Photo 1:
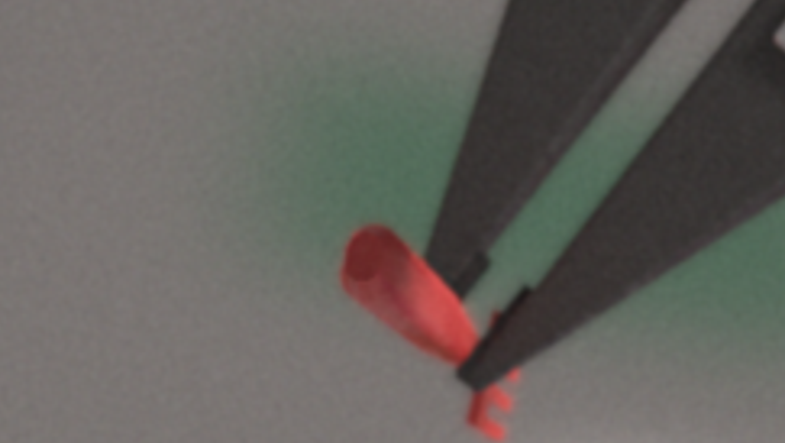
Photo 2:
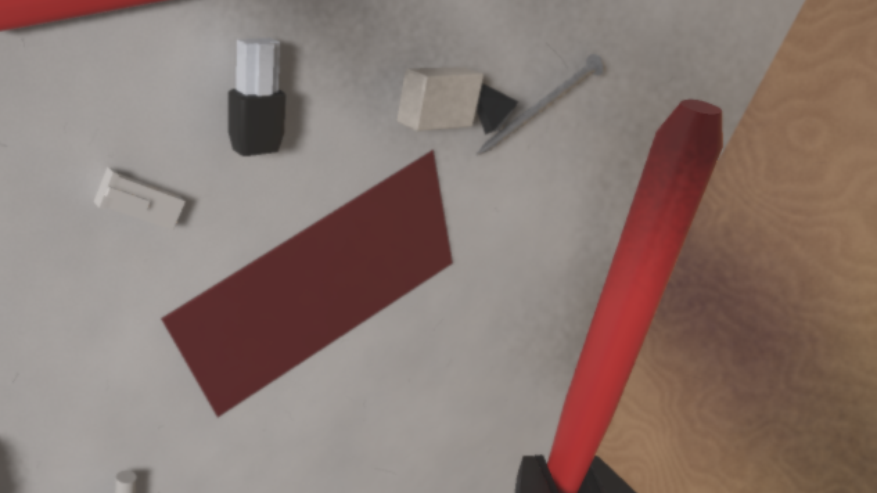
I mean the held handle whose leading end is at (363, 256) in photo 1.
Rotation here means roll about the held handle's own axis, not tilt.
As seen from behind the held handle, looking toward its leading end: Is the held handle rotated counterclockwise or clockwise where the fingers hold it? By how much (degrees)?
clockwise, 25 degrees
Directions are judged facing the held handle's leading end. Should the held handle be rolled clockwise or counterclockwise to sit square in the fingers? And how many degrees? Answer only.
clockwise, 25 degrees
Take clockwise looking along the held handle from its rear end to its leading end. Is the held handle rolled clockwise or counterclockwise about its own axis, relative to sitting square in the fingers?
clockwise
